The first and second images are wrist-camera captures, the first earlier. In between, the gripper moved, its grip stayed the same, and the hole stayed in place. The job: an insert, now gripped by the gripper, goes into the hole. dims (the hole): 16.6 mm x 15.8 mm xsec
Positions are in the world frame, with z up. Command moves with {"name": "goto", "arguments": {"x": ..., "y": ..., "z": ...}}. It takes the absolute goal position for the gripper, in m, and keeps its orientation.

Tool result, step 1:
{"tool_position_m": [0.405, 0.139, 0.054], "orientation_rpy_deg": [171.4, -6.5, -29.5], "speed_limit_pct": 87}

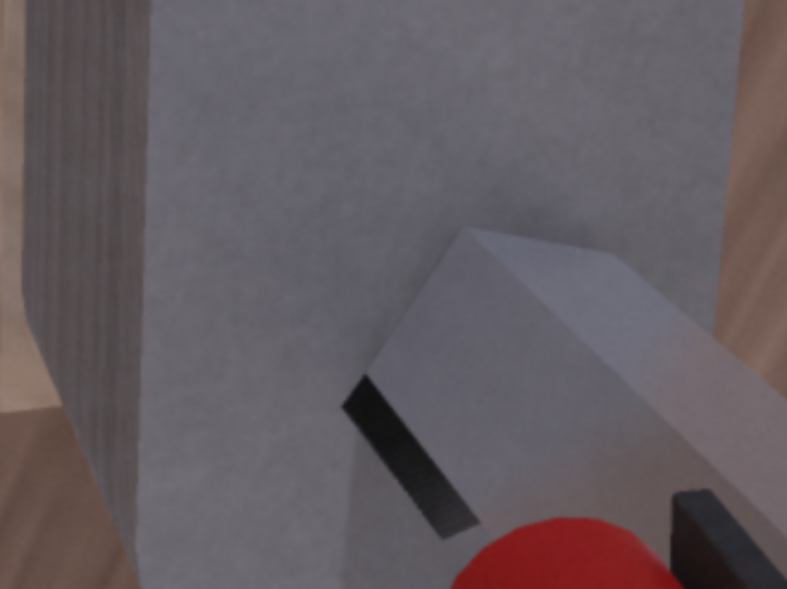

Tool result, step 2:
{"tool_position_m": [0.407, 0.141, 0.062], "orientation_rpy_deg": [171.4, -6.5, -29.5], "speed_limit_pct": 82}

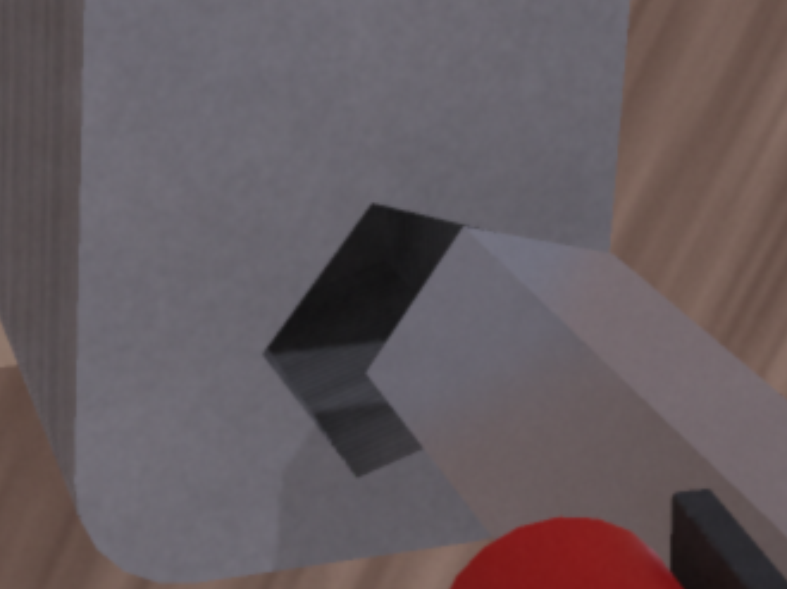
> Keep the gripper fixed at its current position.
{"name": "goto", "arguments": {"x": 0.407, "y": 0.141, "z": 0.062}}
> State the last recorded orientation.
[171.4, -6.5, -29.5]
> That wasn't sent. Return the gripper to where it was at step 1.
{"name": "goto", "arguments": {"x": 0.405, "y": 0.139, "z": 0.054}}
